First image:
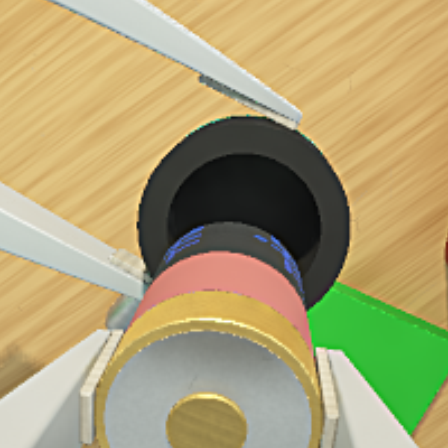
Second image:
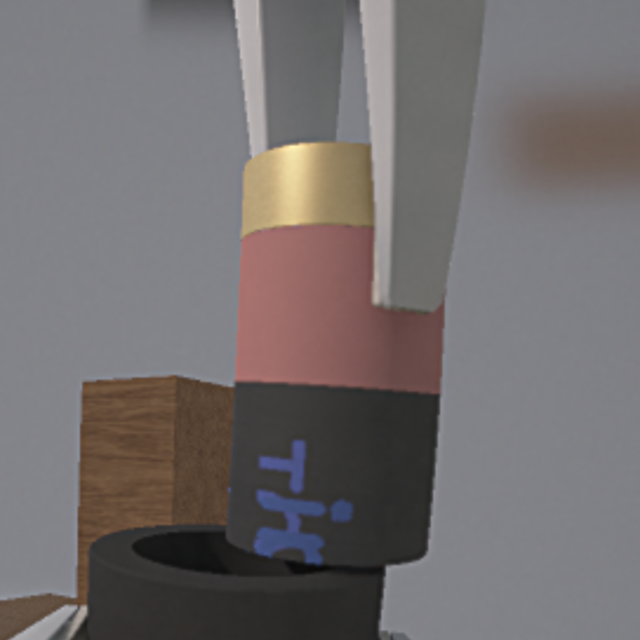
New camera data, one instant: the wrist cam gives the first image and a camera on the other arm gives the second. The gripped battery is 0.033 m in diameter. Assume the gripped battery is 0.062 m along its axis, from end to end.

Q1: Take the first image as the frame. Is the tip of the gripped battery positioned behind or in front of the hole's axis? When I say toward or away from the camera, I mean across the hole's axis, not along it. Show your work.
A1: The first image: tip at (228, 294), hole at (243, 230)
The second image: tip at (326, 544), hole at (238, 550)
Let g be the gap along the axis, d the offset away from the first image's camera, and s the offset to the right in the first image
s ≈ -1.5 mm
In the first image it looks 14.4 mm out along the axis: 0.23 g + 0.97 d + 0.02 s = 14.4
In the second image it looks 1.8 mm out along the axis: 0.98 g + 0.06 d + 0.2 s = 1.8
Solving: g = 1.3 mm, d = 14.6 mm
Answer: behind
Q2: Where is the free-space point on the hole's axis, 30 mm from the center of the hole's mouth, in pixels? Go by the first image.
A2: (239, 268)
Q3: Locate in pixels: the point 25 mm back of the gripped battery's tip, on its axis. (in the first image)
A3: (221, 335)
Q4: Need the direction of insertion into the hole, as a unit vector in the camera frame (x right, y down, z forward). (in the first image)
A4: [0.13, -0.19, 0.97]
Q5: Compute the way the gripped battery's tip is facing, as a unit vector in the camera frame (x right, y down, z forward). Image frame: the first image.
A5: [0.13, -0.19, 0.97]
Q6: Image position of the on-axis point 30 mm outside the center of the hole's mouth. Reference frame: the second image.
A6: (249, 360)
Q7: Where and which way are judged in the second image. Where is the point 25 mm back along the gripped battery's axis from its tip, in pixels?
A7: (337, 390)
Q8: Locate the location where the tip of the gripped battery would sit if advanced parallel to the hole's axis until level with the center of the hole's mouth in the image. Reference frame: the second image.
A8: (326, 551)
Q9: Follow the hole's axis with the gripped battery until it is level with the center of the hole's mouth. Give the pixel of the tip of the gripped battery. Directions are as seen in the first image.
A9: (228, 292)
